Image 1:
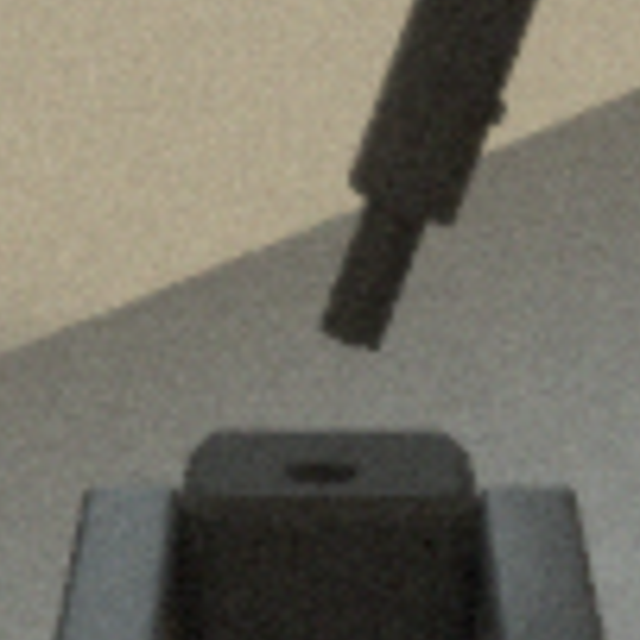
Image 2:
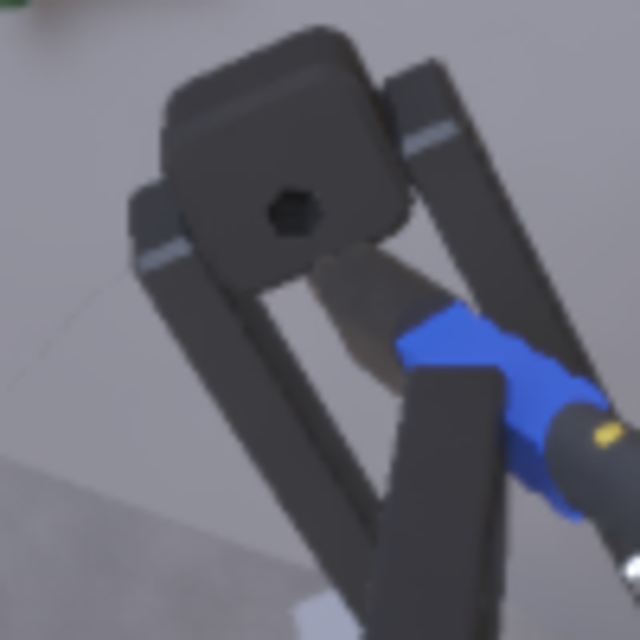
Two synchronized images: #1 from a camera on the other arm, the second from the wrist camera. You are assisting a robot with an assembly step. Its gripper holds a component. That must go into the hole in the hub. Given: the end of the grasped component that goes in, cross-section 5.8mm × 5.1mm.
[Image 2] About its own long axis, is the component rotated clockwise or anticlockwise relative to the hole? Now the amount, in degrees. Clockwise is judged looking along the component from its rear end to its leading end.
Unclear from this view: somewhere between 12.0° clockwise and 18.0° anticlockwise. I'd look again from closer, or from another side.
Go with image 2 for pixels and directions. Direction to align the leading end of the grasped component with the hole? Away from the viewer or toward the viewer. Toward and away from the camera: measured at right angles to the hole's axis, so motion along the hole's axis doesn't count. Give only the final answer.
Toward
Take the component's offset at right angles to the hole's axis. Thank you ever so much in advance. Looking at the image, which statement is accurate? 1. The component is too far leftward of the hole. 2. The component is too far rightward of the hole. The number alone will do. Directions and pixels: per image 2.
2
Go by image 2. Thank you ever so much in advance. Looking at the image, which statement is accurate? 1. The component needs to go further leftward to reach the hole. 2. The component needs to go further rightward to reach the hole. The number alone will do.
1
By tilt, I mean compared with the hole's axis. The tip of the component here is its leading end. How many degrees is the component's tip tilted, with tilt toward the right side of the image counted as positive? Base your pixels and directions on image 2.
-18.5°
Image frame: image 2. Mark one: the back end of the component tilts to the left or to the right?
right
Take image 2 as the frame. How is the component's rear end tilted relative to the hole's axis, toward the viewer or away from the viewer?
Toward
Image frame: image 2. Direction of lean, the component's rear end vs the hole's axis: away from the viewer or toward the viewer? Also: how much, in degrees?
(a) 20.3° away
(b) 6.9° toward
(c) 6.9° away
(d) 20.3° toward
b
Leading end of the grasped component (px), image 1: (348, 337)
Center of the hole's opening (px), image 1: (322, 472)
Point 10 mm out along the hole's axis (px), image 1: (322, 357)
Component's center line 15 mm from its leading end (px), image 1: (413, 164)
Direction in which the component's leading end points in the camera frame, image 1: [-0.34, 0.94, 0.08]
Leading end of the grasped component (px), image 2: (330, 278)
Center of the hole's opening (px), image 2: (295, 214)
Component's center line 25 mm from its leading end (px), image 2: (421, 343)
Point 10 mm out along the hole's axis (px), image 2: (297, 249)
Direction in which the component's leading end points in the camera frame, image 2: [-0.47, -0.08, 0.88]
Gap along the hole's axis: 12.6 mm
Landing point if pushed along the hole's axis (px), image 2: (326, 233)
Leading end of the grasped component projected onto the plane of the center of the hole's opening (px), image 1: (348, 485)
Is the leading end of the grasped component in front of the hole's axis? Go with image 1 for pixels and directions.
Yes
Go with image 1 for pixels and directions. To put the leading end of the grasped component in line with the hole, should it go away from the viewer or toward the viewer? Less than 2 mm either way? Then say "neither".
Away
